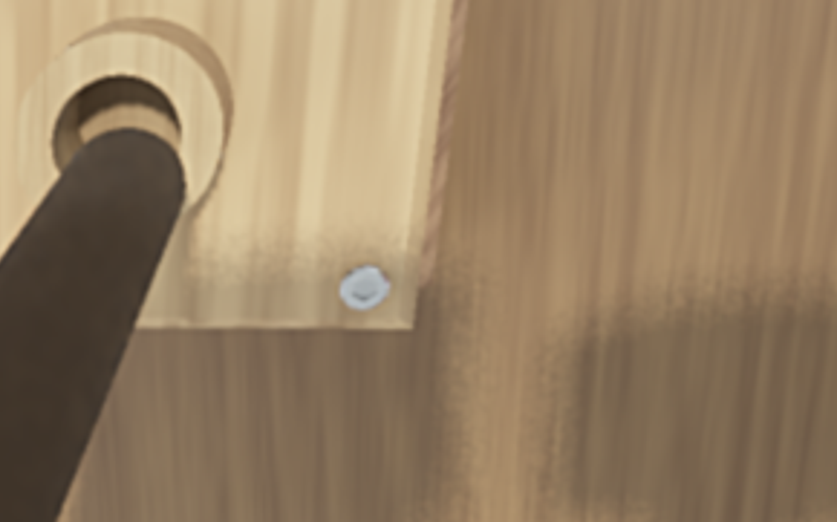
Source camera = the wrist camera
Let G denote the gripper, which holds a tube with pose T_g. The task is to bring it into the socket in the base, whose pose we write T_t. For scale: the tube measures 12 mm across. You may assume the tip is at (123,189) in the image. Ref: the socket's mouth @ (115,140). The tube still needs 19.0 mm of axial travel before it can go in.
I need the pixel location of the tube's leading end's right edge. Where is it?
(186,195)
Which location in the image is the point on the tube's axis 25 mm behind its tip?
(85,258)
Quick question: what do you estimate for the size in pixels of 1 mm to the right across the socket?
9.4
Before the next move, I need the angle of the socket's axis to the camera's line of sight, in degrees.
13°
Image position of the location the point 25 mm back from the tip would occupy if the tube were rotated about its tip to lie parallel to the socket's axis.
(81,255)
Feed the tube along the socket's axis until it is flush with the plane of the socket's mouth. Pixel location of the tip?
(148,150)
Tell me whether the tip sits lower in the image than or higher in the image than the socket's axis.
lower
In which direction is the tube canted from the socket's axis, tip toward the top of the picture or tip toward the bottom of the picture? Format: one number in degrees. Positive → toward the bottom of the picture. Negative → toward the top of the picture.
0
